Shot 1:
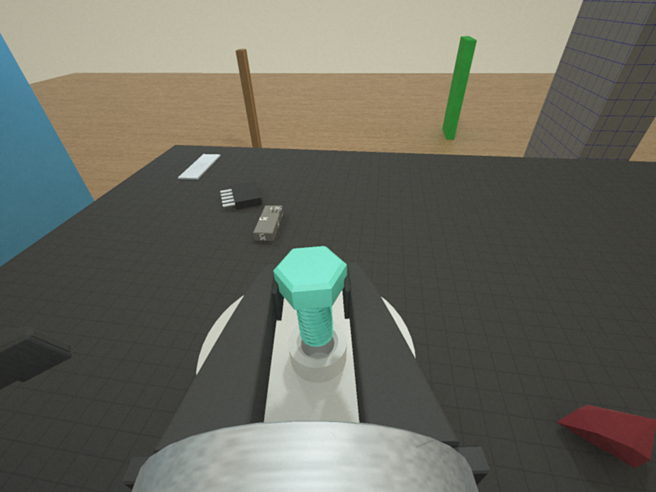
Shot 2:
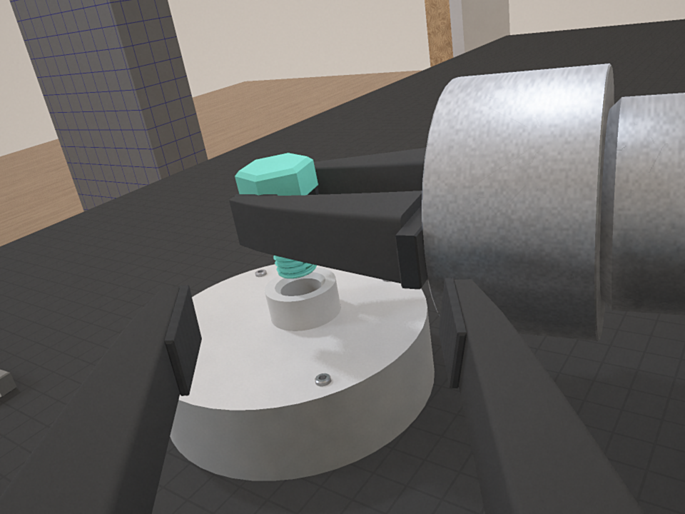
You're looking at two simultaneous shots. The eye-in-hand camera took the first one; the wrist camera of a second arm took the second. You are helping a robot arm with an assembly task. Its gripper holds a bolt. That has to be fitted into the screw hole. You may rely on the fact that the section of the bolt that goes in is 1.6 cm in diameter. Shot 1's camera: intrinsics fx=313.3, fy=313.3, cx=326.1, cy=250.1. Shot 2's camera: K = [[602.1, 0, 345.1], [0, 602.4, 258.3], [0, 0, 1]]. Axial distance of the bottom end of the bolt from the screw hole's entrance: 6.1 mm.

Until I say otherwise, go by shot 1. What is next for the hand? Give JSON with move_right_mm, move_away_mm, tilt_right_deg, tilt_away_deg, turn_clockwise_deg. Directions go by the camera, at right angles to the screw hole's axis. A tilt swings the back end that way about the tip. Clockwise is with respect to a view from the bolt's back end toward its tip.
{"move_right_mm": 0.0, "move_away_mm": 0.1, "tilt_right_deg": 1, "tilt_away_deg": -1, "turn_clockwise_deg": 0}
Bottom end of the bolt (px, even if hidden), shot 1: (316,333)
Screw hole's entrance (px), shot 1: (317,340)
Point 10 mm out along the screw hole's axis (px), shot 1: (316,328)
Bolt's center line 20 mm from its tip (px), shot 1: (313,304)
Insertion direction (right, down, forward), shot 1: [0.03, 0.78, 0.63]
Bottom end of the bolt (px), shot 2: (297,269)
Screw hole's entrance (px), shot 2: (300,283)
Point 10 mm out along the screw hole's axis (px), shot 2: (295,260)
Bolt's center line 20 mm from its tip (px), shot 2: (286,222)
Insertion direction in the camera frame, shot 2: [0.15, 0.90, 0.41]
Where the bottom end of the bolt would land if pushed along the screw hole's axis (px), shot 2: (300,283)
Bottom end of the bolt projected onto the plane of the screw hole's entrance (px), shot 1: (317,341)
